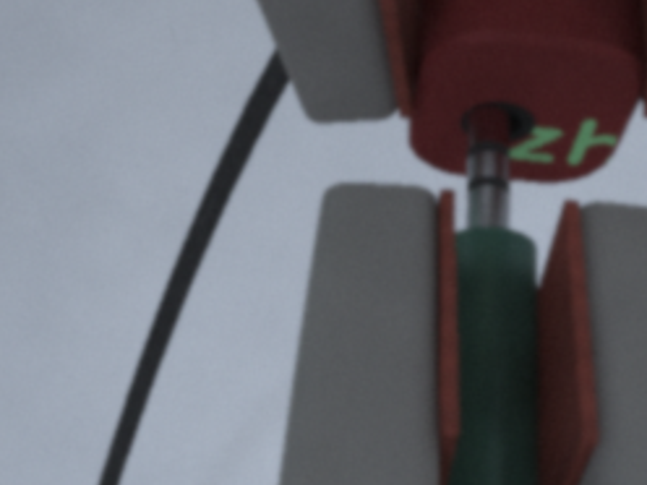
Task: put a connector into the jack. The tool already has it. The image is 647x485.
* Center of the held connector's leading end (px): [489, 113]
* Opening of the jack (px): [498, 122]
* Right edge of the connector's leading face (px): [503, 113]
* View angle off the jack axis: 54.5°
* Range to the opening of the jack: 11.1 cm
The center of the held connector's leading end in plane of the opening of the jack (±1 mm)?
Yes
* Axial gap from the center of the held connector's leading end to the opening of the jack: 0 mm
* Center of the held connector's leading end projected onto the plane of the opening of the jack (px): [489, 112]
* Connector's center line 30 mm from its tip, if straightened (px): [485, 430]
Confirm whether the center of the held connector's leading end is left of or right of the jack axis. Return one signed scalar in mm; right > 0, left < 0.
-1
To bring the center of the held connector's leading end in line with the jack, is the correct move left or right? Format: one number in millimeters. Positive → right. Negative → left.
+1
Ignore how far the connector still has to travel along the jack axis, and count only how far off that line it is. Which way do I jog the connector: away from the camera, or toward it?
away
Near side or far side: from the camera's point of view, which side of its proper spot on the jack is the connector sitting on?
Near side
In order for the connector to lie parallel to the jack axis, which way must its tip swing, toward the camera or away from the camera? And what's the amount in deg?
Away, 0.2°
